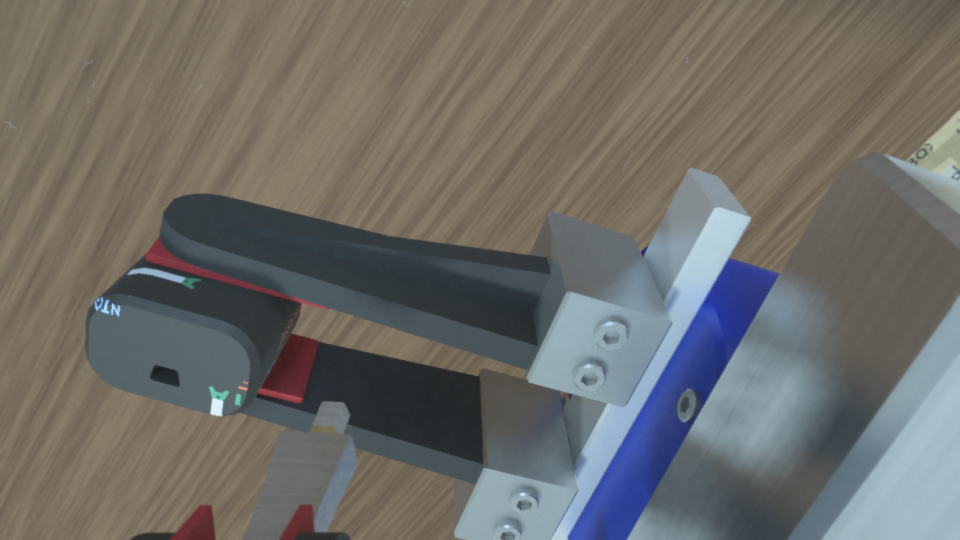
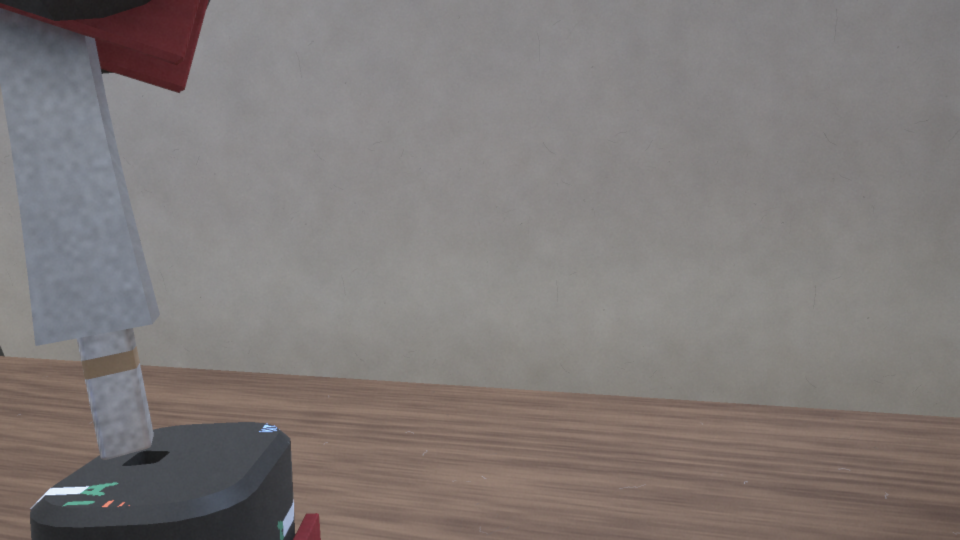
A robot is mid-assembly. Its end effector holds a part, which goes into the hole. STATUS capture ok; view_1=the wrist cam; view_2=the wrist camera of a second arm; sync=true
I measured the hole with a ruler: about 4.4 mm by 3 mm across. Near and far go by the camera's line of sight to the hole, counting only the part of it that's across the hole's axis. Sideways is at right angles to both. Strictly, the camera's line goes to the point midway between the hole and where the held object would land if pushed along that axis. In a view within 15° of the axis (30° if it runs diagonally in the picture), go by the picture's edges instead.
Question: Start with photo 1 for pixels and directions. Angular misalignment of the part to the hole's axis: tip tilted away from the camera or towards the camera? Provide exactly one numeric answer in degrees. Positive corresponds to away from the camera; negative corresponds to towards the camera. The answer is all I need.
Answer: -7

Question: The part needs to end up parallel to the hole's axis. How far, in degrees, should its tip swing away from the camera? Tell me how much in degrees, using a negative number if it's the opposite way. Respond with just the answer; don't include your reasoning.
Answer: 7

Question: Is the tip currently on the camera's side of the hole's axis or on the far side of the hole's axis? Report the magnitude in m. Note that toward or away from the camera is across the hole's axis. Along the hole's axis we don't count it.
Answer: Camera's side, 0.0162 m

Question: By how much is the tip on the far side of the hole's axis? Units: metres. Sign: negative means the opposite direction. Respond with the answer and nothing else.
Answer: -0.0162

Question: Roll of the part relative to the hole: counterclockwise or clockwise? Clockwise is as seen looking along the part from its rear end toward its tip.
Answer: Counterclockwise
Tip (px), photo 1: [334, 408]
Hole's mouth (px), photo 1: [165, 375]
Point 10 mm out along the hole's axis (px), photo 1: [130, 420]
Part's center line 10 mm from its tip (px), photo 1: [310, 468]
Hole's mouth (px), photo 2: [147, 457]
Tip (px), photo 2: [129, 447]
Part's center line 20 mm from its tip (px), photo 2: [57, 84]
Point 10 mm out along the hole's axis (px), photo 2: [140, 346]
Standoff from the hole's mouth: 0.0082 m
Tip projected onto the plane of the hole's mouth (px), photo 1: [349, 371]

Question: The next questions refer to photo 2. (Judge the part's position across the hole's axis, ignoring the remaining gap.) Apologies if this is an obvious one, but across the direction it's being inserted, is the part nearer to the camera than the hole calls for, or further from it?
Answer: nearer

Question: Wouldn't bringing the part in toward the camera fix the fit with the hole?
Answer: No
